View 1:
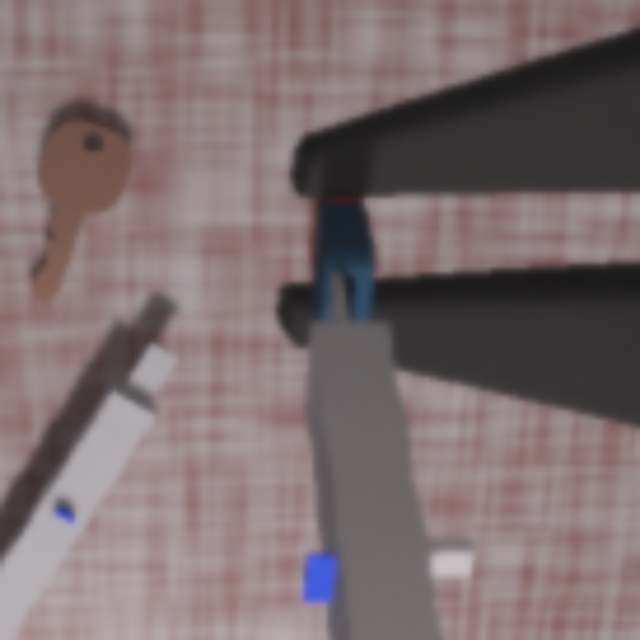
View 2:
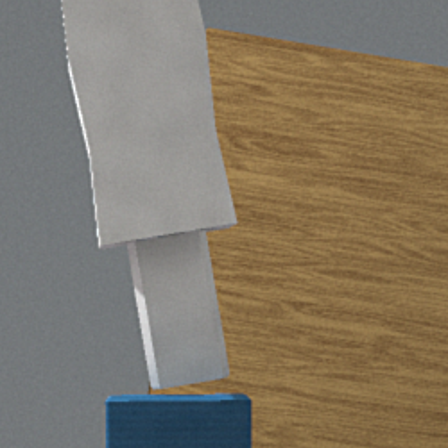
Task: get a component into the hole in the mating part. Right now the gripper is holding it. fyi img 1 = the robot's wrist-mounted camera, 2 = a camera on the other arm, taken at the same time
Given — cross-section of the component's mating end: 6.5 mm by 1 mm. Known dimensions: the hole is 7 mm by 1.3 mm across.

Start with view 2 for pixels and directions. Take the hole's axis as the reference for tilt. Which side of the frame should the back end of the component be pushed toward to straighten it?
Right
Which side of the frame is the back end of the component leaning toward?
Left
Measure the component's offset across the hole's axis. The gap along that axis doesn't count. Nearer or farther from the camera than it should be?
farther
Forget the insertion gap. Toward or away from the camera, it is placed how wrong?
Too far away from the camera
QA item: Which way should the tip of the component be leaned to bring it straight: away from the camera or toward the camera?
The tip should be leaned 2° toward the camera.
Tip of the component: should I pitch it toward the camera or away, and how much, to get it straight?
Toward, 2°
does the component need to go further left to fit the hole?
yes
